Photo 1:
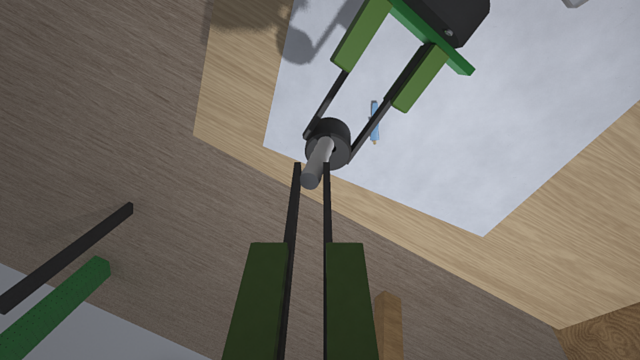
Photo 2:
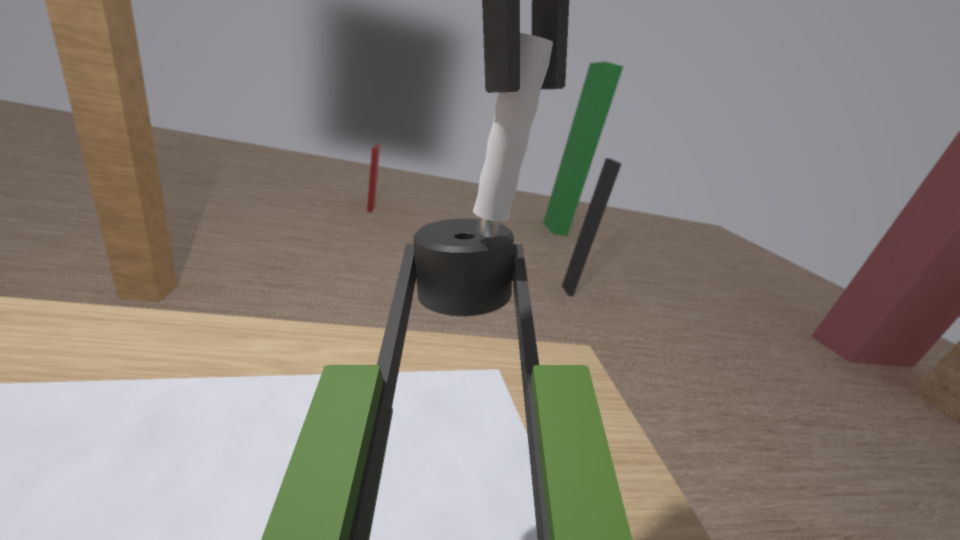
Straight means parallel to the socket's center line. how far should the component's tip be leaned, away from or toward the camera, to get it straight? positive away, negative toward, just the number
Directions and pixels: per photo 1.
-10°

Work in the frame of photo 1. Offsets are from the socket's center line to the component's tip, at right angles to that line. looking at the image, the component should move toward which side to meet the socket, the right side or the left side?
the right side

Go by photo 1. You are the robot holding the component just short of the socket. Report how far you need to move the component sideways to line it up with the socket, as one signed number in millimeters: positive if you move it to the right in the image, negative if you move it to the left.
+3 mm

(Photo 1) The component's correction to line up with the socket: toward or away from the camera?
Away

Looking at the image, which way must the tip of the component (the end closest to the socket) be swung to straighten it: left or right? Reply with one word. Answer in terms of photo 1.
left
